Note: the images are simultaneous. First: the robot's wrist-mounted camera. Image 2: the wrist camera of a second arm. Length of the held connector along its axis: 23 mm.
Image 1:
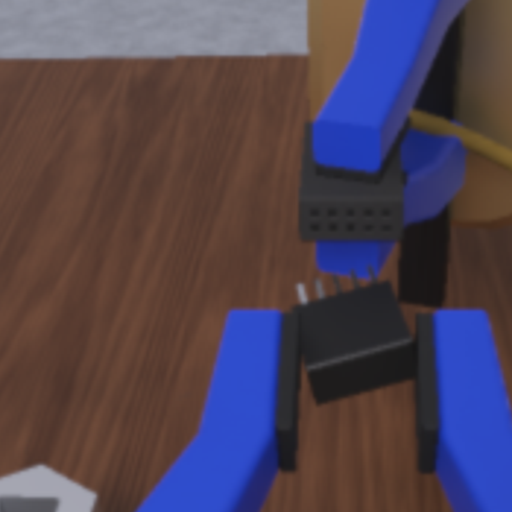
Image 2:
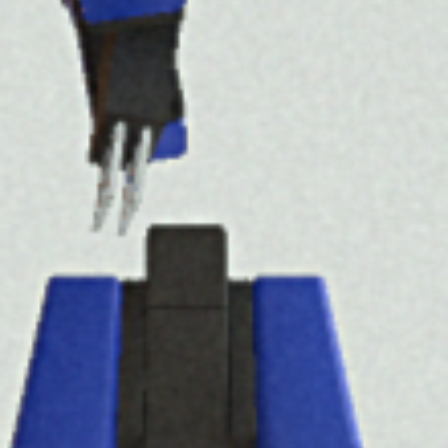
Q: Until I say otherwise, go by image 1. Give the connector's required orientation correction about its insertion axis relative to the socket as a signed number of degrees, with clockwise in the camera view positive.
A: 12°
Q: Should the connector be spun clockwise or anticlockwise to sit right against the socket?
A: clockwise
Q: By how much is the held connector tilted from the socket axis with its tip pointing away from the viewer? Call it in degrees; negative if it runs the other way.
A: +7
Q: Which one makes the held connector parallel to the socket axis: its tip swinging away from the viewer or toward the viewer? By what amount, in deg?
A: toward, 7°
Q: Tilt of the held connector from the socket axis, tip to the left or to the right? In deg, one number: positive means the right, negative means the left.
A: -9
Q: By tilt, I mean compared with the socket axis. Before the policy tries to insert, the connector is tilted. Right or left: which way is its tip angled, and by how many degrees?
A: Left, 9 degrees
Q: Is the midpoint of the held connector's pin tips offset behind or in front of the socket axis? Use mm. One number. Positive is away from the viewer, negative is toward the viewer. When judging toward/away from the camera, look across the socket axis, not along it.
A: +7
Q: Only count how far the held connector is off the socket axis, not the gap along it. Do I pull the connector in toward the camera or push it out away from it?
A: Pull it in toward the camera, 7 mm.
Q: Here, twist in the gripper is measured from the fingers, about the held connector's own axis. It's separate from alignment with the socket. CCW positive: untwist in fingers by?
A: -12°
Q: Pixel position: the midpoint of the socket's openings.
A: (350,220)
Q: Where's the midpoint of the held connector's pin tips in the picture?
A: (336,284)
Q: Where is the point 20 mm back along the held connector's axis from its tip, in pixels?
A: (359,359)
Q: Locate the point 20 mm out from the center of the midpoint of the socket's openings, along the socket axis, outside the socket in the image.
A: (349,304)
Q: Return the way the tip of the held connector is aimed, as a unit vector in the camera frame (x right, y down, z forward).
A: [-0.15, -0.53, 0.84]
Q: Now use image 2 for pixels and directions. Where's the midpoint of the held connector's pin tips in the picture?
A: (116,216)
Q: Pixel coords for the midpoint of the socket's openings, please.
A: (186,261)
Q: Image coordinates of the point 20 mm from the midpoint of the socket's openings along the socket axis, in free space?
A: (186,84)
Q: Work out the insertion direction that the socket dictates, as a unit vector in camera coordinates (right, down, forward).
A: [0.00, 0.91, -0.41]
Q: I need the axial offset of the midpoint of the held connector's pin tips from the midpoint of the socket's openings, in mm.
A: 6 mm
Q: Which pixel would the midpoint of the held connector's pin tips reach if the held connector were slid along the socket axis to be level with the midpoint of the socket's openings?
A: (115,271)
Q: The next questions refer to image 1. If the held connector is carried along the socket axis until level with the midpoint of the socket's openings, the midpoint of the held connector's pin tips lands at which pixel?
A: (337,260)
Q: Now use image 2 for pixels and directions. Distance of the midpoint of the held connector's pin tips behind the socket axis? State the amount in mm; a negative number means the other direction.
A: +2
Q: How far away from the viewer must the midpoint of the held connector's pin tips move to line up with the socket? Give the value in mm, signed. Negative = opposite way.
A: -2
